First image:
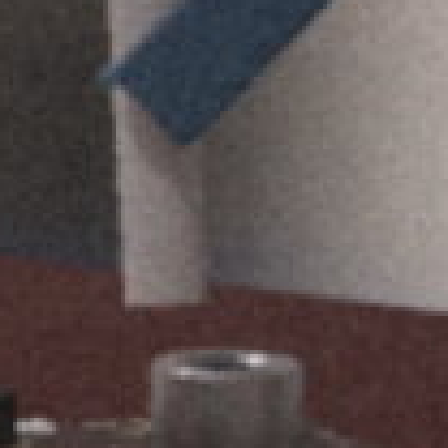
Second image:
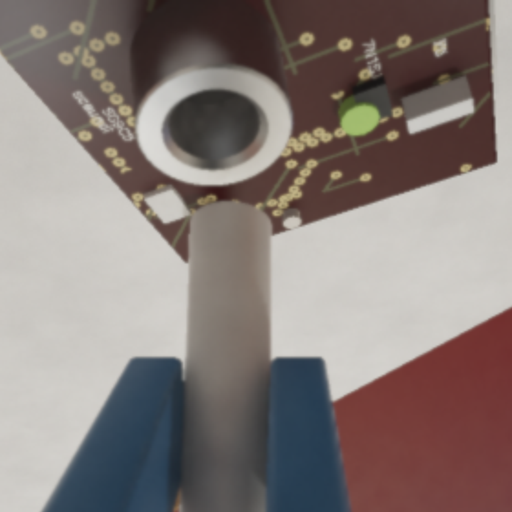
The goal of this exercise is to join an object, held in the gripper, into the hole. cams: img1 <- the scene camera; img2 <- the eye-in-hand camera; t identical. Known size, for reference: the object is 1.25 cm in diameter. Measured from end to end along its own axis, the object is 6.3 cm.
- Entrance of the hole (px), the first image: (227, 362)
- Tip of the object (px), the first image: (166, 303)
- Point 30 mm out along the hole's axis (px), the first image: (231, 166)
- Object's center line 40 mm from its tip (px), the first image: (152, 36)
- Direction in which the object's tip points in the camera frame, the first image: [0.05, 0.99, 0.15]
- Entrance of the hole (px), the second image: (215, 132)
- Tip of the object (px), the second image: (230, 225)
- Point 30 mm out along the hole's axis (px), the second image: (239, 312)
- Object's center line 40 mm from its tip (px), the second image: (226, 478)
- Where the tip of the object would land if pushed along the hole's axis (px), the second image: (224, 177)
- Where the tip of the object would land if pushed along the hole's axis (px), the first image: (165, 362)
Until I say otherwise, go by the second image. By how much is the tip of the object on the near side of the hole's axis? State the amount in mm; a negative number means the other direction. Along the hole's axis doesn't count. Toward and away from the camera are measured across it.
-9.5
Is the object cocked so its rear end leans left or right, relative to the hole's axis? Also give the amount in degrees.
Left, 7.6°
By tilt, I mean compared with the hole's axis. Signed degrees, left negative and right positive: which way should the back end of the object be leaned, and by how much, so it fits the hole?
+7.6°
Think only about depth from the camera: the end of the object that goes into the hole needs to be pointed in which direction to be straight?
Away from the camera
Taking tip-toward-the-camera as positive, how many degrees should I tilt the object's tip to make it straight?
-3.1 degrees
